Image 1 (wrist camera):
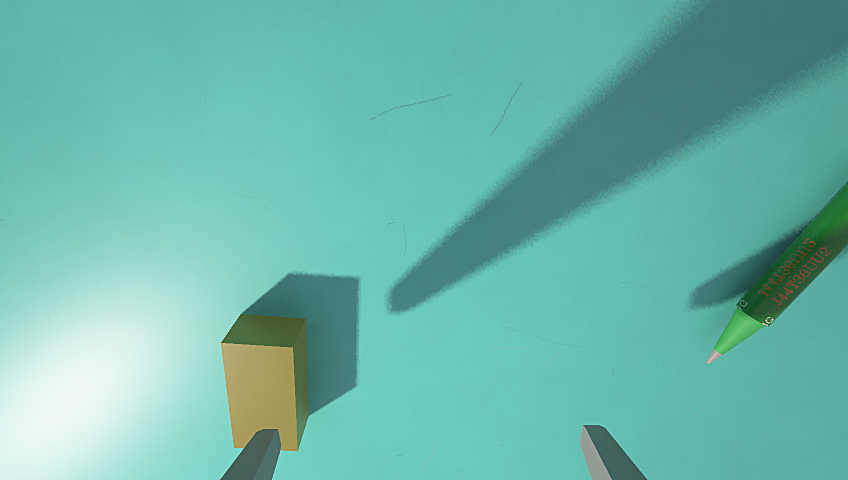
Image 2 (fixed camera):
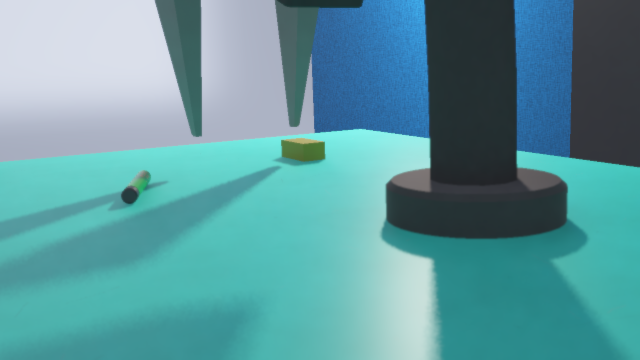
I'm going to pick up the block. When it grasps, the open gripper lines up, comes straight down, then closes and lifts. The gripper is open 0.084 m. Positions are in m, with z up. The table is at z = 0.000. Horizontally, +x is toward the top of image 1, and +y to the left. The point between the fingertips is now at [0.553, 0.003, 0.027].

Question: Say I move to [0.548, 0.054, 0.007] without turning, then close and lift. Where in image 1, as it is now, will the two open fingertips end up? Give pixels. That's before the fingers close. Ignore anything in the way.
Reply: [142, 398] and [401, 394]

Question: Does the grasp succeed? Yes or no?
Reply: Yes
